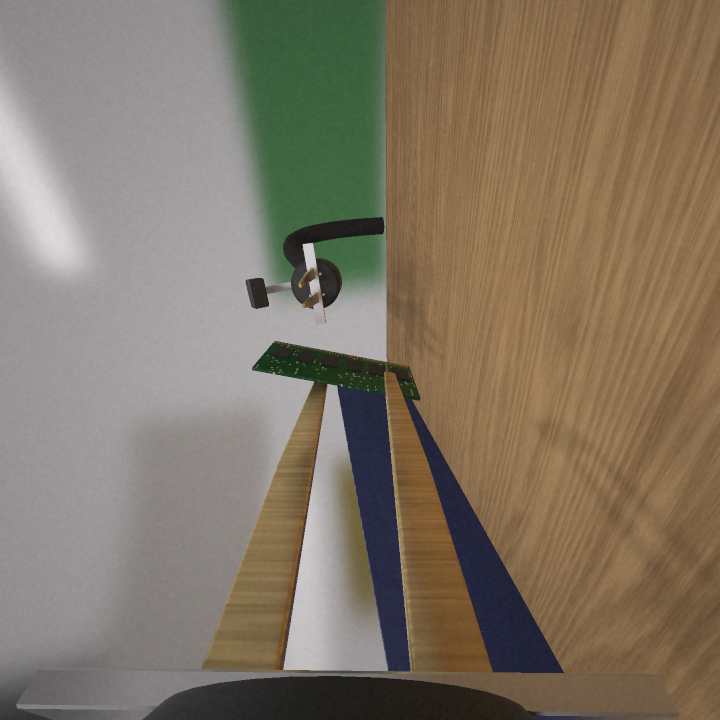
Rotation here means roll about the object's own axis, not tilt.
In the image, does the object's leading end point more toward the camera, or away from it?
Away
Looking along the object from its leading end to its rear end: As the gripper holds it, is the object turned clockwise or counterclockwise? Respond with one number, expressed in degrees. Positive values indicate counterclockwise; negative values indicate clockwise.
12
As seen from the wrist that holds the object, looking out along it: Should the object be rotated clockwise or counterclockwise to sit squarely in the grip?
Counterclockwise
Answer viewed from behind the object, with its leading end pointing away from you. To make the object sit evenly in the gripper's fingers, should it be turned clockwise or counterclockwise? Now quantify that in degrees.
Counterclockwise, 12°
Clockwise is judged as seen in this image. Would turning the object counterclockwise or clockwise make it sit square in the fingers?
Counterclockwise
